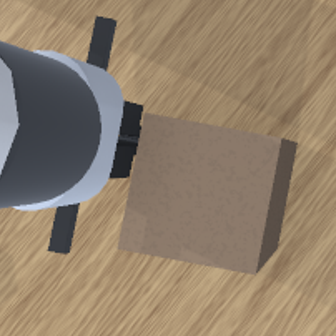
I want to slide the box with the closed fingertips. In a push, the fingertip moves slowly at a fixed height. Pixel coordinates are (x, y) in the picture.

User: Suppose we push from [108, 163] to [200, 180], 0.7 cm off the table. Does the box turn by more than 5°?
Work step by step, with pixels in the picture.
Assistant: In the picture, it goes mostly right.
The center of mass is at [219, 188]. Projected to the push's height, it's at [232, 185].
The push's line passes through the center of mass.
Pushing right, through the center of mass, slides it with almost no turn.
Answer: No
